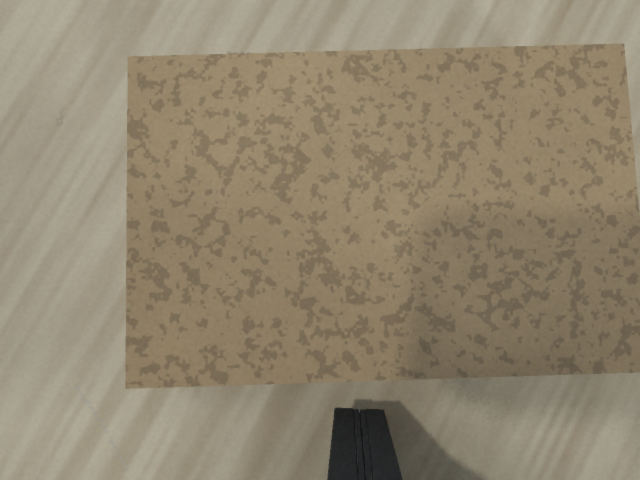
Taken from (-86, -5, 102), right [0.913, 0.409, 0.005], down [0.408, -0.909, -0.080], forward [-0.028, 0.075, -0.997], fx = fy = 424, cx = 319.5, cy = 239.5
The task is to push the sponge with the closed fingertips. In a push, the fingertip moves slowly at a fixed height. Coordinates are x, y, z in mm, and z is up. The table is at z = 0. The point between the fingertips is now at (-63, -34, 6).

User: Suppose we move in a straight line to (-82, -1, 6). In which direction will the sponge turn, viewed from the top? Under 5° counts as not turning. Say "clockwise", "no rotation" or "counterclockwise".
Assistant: clockwise
